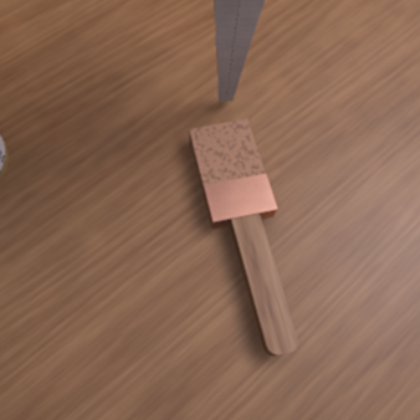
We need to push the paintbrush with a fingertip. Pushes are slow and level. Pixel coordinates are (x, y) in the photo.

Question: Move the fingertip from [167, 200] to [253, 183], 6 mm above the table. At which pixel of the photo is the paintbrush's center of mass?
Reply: [241, 211]

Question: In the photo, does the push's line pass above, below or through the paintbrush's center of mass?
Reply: Above it

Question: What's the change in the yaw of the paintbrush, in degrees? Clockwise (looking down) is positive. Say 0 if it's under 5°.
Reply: 25
